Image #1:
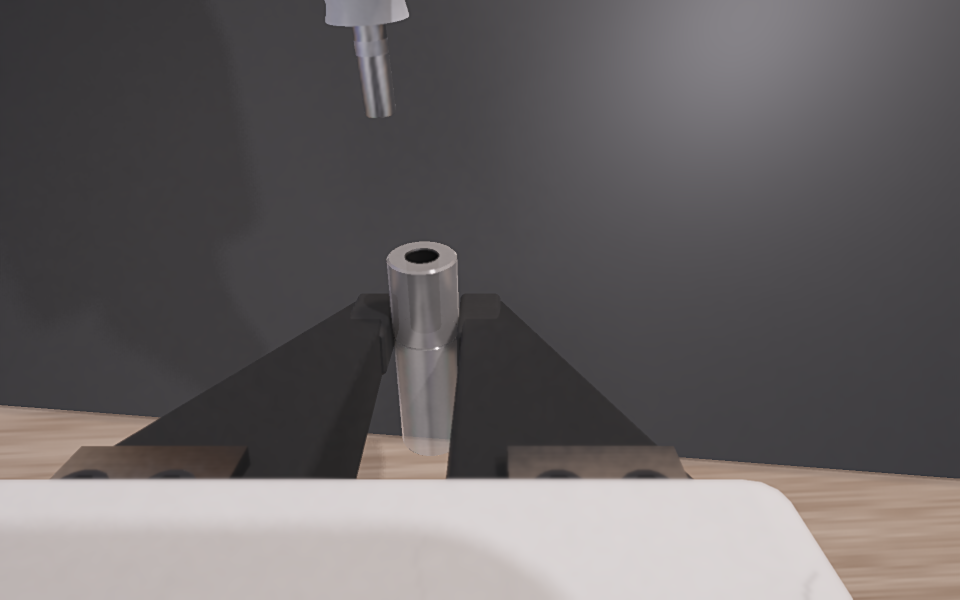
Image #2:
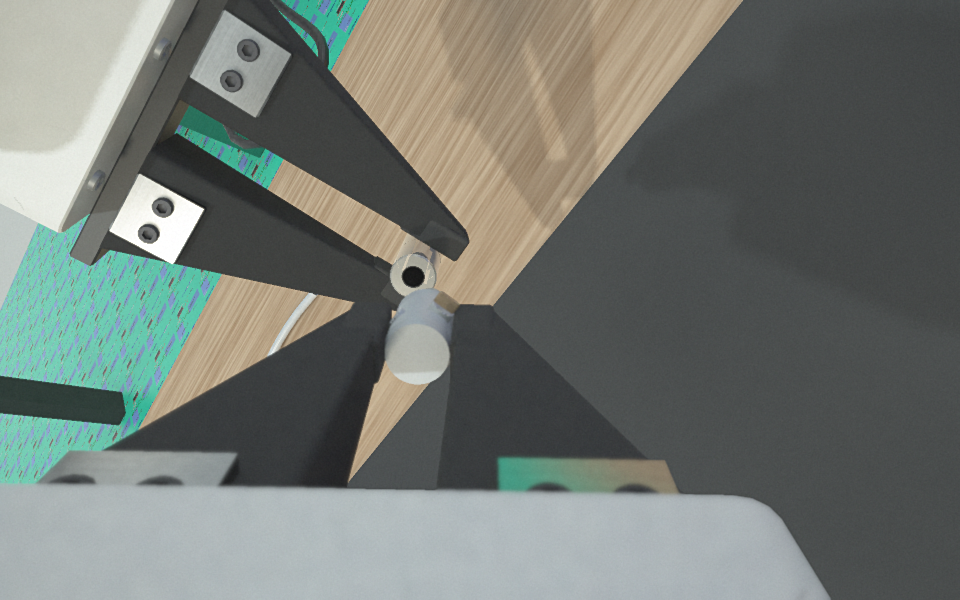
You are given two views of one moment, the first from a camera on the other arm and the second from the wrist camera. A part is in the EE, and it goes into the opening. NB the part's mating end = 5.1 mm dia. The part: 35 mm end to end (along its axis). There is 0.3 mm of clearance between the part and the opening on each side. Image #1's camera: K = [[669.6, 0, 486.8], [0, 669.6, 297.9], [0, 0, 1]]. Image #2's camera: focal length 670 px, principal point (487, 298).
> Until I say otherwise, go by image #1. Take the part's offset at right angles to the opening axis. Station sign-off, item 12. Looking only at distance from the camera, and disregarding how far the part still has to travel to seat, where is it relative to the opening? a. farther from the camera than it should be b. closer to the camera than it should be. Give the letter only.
a
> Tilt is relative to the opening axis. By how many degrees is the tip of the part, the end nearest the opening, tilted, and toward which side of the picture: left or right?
2.7° to the right
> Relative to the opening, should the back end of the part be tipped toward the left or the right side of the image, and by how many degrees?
Toward the right side, 2.7 degrees
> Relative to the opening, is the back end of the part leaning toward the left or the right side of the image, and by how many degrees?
Toward the left side, 2.7 degrees
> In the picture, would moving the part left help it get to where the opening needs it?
No
